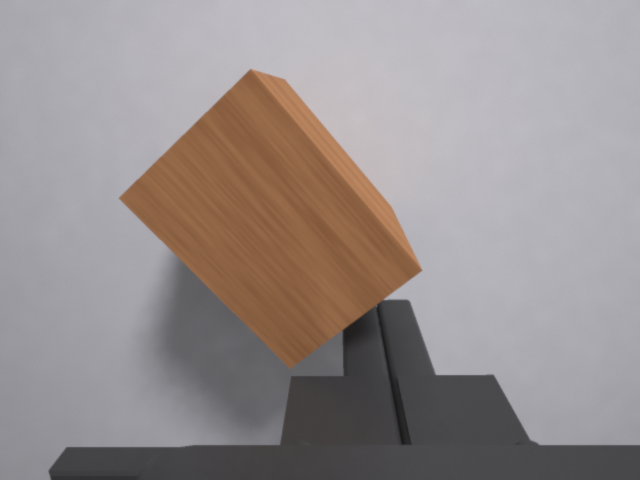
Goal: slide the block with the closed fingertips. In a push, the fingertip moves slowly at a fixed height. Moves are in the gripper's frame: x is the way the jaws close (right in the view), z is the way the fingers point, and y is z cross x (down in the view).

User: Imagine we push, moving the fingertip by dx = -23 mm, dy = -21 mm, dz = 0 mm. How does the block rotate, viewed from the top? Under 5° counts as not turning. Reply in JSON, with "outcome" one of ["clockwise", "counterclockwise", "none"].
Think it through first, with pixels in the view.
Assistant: The push goes from [375, 327] to [295, 265].
In the view, it goes mostly left.
The center of mass is at [287, 203]. Projected to the push's height, it's at [291, 193].
The push's line passes below the center of mass.
Pushing left, below the center of mass, turns it clockwise.
Answer: {"outcome": "clockwise"}

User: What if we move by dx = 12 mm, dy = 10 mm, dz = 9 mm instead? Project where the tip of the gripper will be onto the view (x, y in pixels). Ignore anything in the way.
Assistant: [412, 340]

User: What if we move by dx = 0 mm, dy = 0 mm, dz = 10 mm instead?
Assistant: [373, 312]

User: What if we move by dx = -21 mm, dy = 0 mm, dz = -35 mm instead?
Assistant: [296, 404]

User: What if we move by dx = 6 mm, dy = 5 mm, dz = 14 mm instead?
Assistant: [390, 319]

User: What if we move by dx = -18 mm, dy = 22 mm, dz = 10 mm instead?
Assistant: [319, 371]

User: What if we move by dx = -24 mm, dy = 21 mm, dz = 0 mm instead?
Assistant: [300, 386]

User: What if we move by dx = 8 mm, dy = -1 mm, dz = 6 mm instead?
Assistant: [401, 313]
